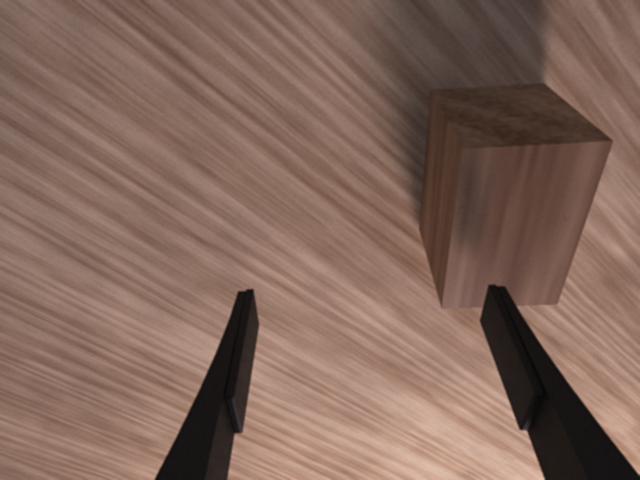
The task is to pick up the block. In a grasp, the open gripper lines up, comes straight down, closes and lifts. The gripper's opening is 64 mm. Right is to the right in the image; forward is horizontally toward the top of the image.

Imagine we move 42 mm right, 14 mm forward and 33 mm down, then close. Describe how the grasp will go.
It's held firmly, and lifts cleanly.

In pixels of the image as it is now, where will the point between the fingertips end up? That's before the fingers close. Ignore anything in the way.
(494, 202)

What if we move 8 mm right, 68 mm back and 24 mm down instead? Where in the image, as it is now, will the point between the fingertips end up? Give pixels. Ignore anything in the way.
(374, 381)

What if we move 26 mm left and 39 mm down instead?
(288, 225)
